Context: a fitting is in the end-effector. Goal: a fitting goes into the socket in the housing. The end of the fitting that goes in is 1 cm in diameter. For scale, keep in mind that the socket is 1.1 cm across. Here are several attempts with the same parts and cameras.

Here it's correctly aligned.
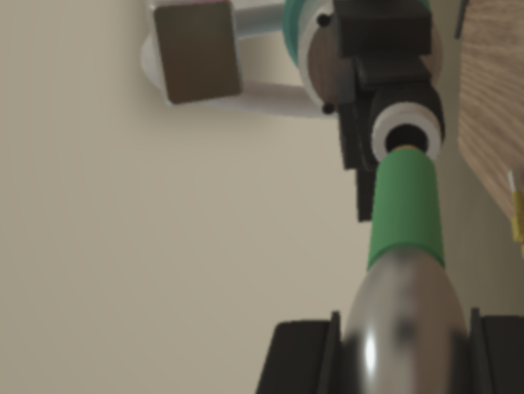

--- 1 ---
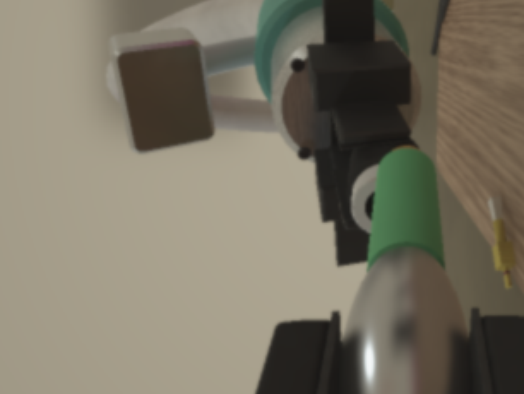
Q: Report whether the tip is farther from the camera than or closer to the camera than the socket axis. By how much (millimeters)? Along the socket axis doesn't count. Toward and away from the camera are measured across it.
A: 12.6 mm closer
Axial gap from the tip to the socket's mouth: 0.9 mm

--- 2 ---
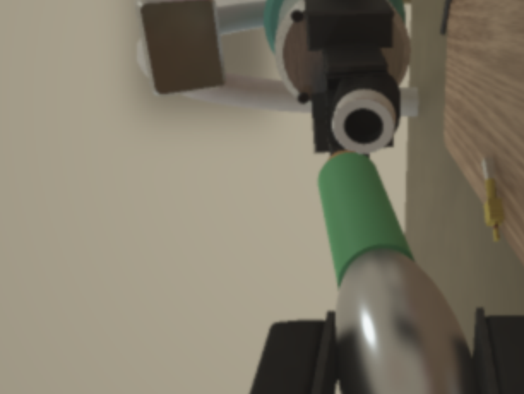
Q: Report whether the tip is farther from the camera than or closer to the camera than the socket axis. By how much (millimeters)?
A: 2.4 mm closer
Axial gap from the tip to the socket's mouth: 29.4 mm

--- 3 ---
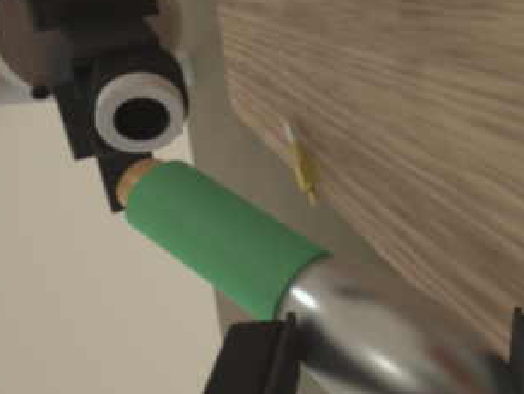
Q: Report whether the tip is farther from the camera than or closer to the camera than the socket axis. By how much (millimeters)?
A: 2.6 mm closer
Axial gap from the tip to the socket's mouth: 30.4 mm

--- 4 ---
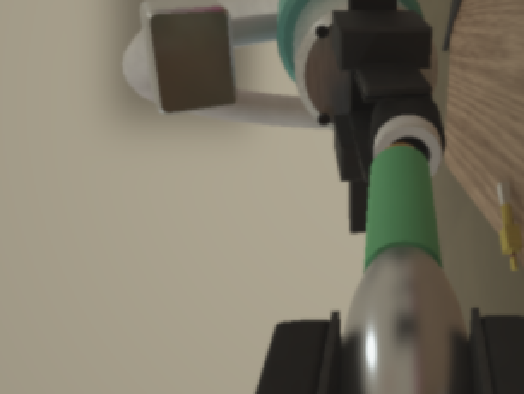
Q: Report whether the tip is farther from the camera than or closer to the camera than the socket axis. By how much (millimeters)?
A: 4.4 mm closer
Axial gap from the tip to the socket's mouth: 10.6 mm

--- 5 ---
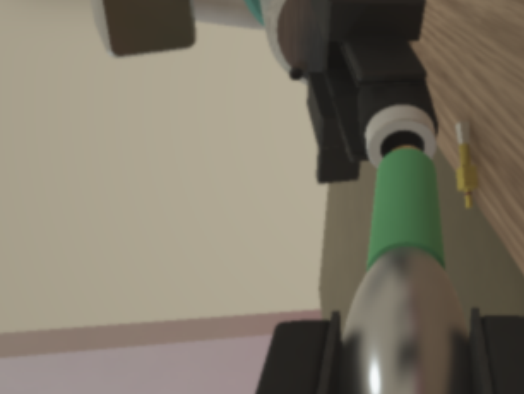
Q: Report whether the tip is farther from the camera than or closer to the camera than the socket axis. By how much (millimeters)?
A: 1.8 mm closer
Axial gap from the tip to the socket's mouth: 8.3 mm

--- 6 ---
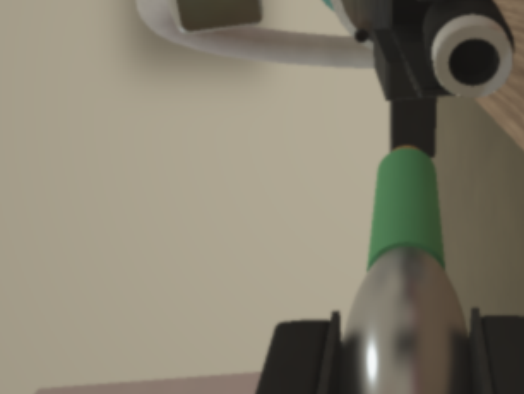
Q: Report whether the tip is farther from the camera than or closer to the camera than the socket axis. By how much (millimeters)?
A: 23.7 mm farther
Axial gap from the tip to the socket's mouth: 0.7 mm
